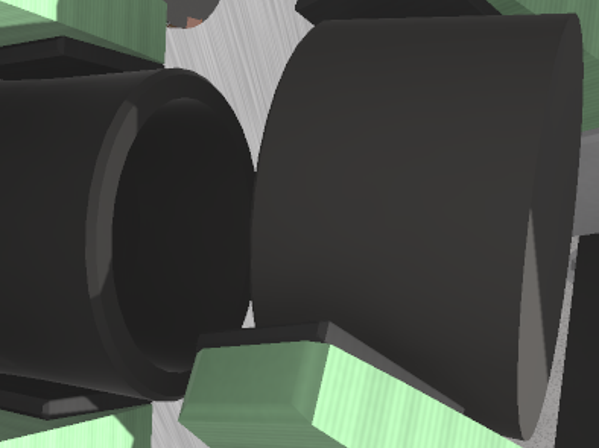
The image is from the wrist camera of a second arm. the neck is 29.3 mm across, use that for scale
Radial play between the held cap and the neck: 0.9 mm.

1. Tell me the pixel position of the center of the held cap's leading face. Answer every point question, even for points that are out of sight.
(318,206)

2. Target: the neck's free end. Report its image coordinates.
(188,235)

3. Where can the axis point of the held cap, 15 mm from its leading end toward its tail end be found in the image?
(500,223)

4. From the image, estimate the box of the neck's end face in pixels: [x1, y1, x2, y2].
[96, 74, 259, 396]

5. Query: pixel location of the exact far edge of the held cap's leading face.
(368,209)

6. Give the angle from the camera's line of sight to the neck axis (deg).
61°

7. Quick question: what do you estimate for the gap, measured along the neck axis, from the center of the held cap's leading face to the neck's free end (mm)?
6.5 mm

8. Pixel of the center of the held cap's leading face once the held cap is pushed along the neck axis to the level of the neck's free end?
(253,204)

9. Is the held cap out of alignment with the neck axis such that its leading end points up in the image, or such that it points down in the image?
up

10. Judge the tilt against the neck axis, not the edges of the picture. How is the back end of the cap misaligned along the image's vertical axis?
Tilted down

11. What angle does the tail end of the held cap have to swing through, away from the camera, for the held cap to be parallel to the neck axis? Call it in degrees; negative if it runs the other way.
-5

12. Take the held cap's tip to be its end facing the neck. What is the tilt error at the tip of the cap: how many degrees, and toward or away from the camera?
5° toward the camera

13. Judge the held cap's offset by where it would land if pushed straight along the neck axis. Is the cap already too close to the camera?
No

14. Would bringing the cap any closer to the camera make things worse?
No
